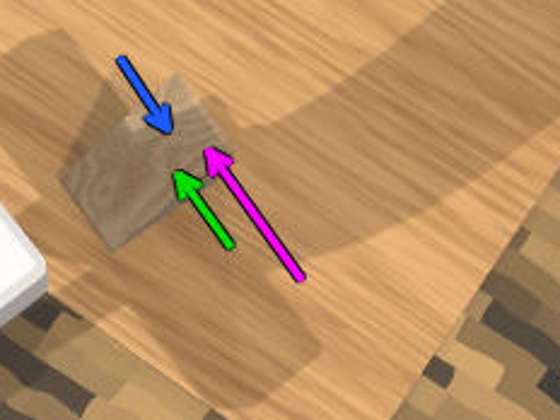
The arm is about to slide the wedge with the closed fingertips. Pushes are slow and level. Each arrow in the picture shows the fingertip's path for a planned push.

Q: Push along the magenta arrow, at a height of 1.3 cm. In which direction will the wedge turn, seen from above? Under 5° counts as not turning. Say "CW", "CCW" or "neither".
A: CCW
